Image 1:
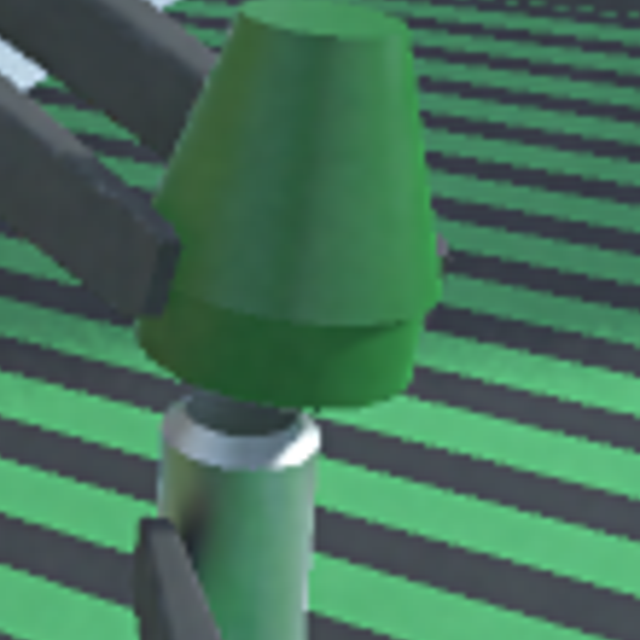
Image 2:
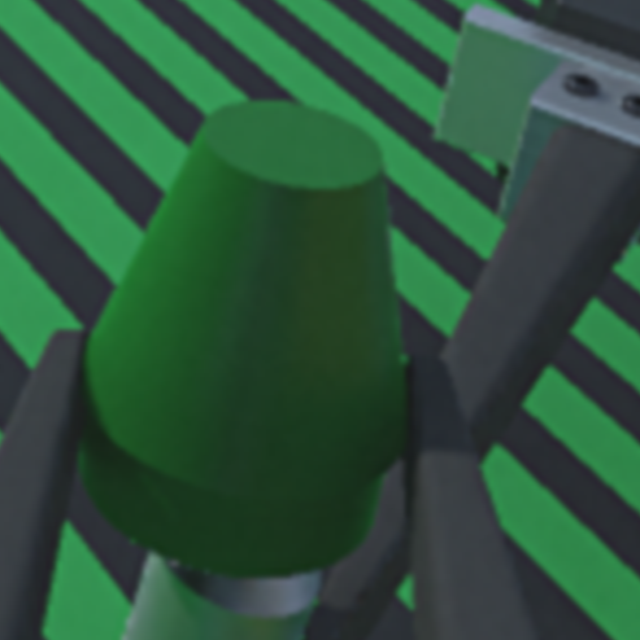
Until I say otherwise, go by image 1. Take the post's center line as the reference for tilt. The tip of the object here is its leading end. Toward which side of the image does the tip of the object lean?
Left
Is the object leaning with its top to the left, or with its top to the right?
Top to the right
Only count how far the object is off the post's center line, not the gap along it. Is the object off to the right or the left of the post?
It's off to the right.
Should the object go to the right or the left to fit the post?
It should go to the left.
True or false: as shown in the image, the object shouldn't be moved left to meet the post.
False
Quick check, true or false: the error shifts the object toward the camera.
False
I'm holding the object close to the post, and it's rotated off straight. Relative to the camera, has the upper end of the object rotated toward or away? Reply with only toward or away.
away
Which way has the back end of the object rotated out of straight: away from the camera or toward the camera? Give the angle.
Away from the camera, 4°
